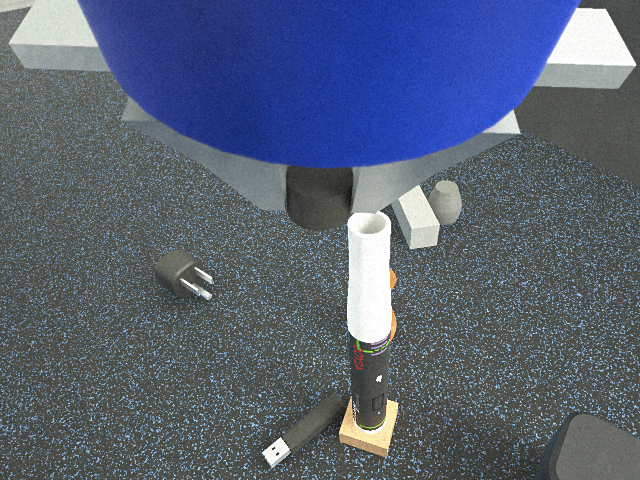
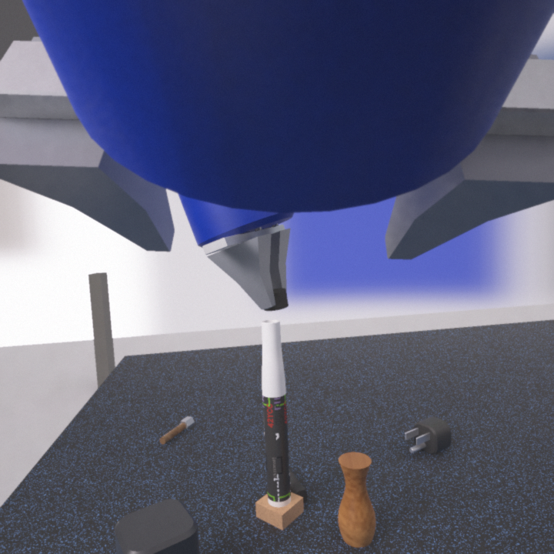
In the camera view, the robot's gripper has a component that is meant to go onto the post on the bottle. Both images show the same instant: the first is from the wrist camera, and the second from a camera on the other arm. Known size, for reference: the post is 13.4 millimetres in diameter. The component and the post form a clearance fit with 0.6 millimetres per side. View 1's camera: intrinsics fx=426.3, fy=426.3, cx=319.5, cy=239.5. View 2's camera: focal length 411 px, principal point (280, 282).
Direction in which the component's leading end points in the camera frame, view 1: [-0.03, 0.67, 0.74]
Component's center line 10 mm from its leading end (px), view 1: (319, 183)
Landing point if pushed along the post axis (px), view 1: (320, 227)
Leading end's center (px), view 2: (276, 307)
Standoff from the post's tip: 7.4 mm
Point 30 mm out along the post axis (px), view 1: (368, 136)
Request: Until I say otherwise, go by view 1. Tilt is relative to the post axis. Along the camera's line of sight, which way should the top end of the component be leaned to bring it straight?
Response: Away from the camera
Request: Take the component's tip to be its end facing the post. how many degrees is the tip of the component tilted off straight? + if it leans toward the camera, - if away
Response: -5°
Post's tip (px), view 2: (270, 321)
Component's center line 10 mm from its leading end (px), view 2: (273, 294)
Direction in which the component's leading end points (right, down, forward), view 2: [0.16, 0.97, 0.16]
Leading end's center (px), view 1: (318, 208)
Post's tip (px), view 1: (369, 222)
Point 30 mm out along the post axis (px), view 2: (268, 279)
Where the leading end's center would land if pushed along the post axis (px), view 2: (276, 317)
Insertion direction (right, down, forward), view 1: [0.08, 0.73, 0.67]
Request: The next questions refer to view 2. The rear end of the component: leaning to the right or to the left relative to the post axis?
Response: Left
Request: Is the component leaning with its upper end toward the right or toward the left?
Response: Its upper end is leaning toward the left.
